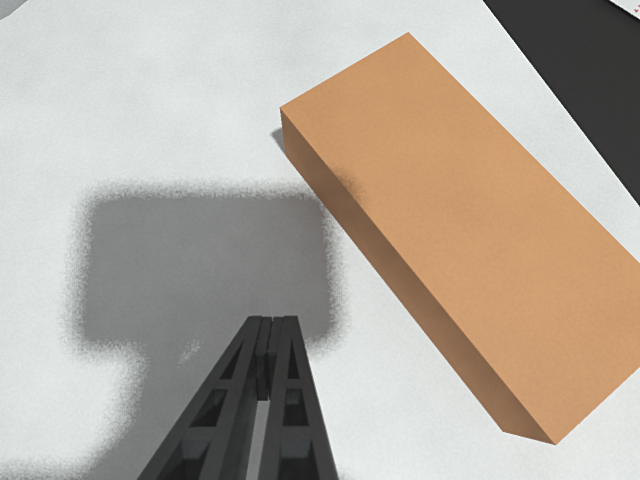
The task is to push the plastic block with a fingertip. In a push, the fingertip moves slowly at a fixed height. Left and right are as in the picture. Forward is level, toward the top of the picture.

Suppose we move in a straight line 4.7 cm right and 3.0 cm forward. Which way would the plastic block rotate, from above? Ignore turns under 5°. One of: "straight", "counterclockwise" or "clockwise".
straight

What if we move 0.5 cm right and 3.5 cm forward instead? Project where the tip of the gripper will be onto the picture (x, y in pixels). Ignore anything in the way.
(294, 209)

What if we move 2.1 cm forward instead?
(276, 256)

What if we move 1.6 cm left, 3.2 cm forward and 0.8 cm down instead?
(224, 227)

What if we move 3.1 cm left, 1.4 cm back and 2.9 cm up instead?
(73, 403)
